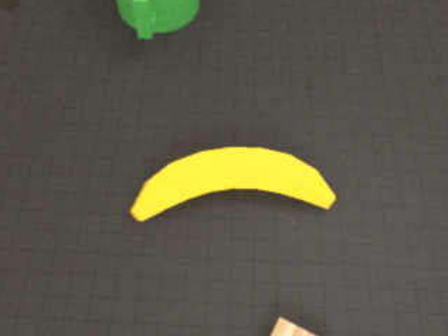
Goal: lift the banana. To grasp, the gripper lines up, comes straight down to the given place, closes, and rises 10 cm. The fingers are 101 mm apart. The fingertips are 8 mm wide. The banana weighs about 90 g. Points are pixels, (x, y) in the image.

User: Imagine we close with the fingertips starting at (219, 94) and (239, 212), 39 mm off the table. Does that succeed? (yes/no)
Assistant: no
